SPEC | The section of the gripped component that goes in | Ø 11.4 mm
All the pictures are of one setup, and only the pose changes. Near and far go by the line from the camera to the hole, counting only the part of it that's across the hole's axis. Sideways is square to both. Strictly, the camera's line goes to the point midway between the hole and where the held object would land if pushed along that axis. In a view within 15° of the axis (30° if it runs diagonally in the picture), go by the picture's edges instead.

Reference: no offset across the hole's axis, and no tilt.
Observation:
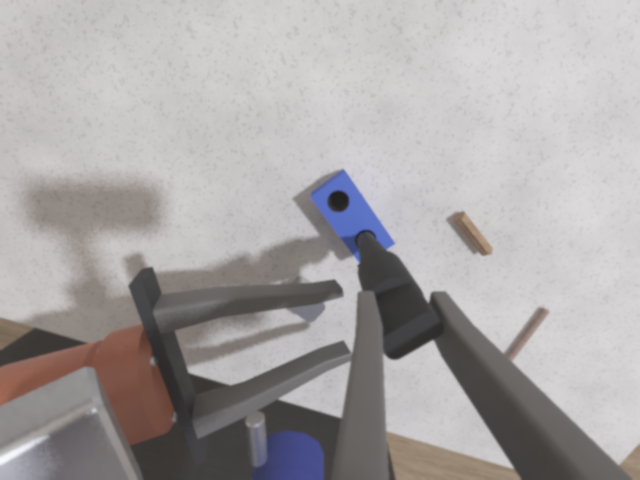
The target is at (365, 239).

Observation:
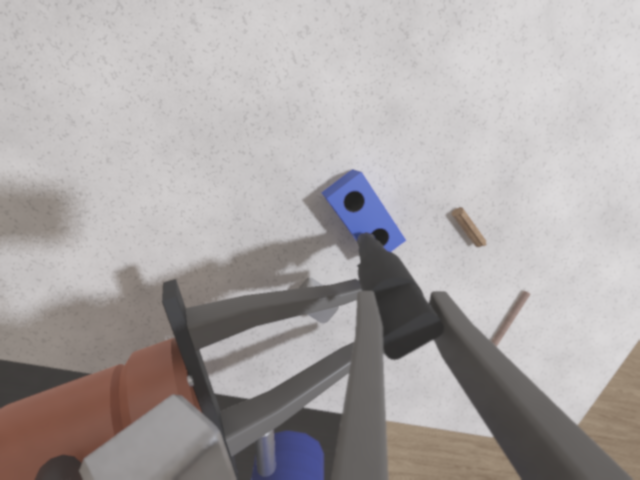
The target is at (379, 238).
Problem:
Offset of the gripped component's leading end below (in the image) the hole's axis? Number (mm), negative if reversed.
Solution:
-0.6

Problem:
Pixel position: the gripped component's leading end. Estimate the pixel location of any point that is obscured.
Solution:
(365, 240)

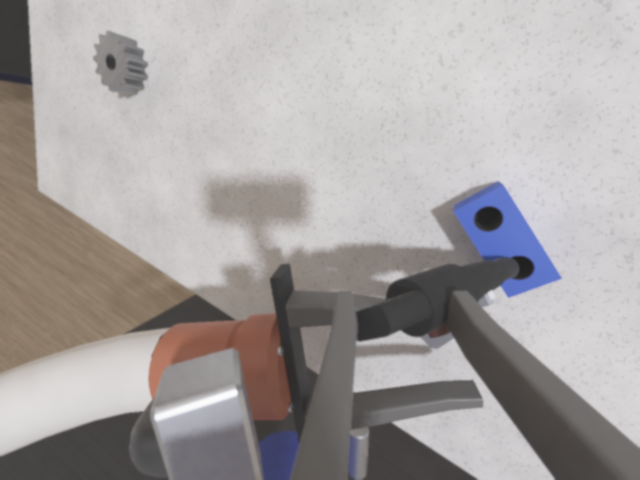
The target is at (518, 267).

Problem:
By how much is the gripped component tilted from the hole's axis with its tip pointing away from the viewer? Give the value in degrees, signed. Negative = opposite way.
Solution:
+18.0

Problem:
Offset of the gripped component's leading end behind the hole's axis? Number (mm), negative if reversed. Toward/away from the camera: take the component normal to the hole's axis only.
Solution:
-3.7

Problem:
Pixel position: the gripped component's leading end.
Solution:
(507, 267)

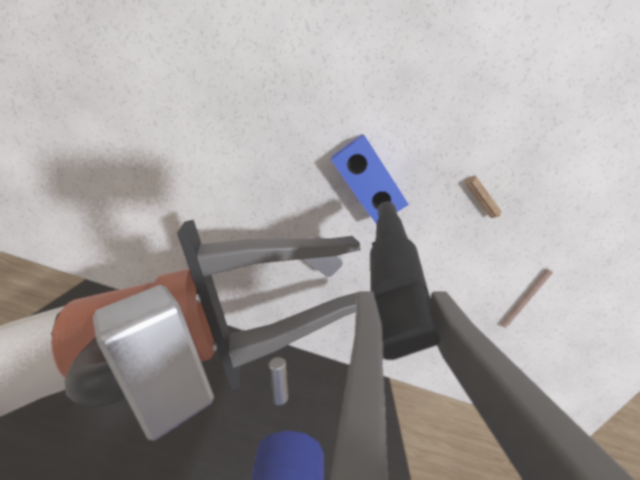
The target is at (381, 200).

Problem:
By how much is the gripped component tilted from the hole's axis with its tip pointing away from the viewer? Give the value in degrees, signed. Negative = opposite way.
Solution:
-5.3

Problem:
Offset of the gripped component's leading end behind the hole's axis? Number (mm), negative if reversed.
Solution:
-2.1

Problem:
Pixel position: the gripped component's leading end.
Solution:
(386, 209)

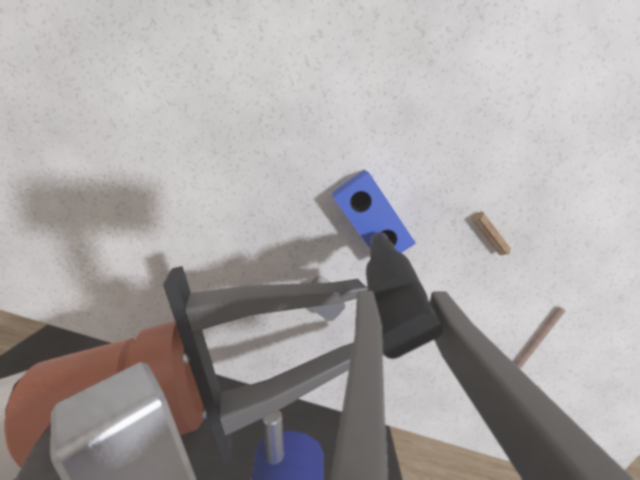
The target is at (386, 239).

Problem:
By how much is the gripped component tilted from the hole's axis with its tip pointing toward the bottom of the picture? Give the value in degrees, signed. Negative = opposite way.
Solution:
-0.1

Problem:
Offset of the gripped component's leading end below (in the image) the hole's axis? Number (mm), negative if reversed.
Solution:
-0.9

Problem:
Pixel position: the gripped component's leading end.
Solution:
(379, 240)

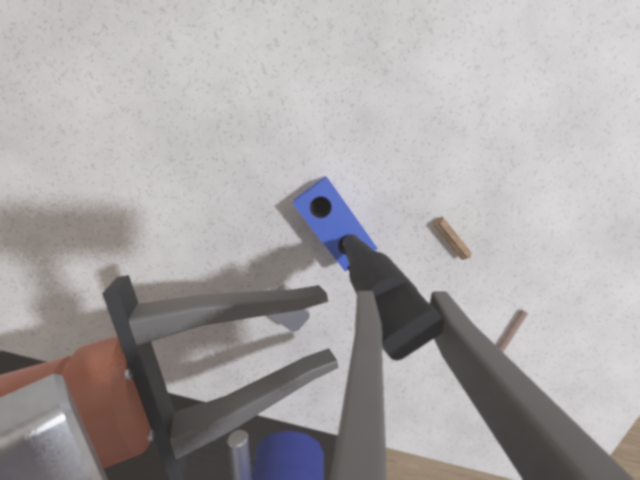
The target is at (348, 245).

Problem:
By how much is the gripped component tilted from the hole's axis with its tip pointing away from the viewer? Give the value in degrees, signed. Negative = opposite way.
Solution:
-3.3

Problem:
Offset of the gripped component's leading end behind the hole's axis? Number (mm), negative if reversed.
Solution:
-1.4

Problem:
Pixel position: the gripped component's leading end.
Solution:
(351, 242)

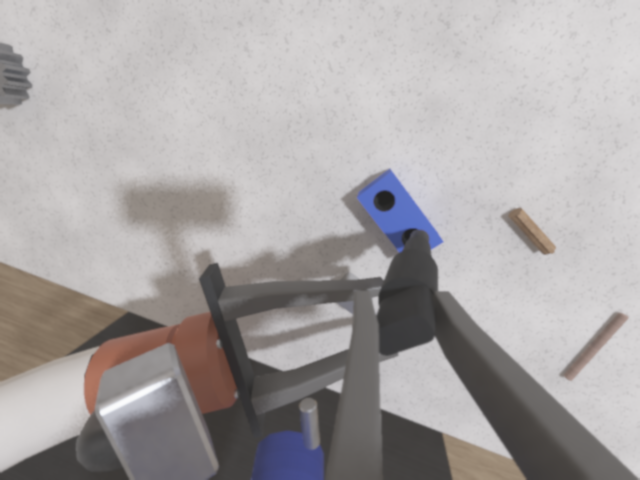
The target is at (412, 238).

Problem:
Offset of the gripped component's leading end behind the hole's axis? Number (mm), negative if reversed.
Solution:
-1.6

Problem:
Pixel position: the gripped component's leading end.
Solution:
(419, 237)

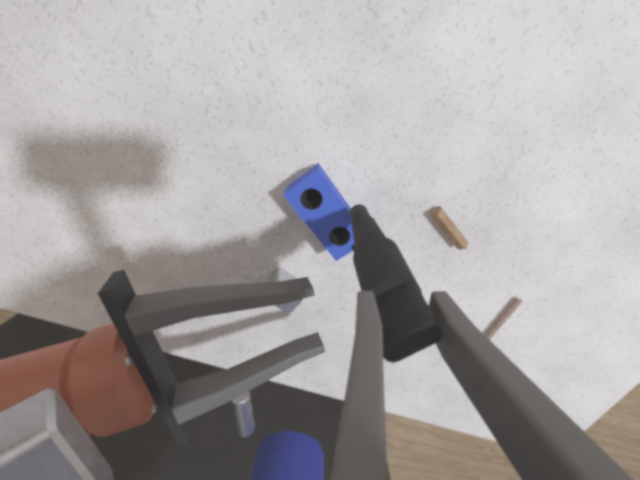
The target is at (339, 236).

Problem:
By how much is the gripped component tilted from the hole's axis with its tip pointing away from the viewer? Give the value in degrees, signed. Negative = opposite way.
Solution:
-6.9

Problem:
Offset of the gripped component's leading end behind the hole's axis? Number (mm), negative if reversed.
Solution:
-14.1

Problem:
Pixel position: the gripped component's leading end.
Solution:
(358, 212)
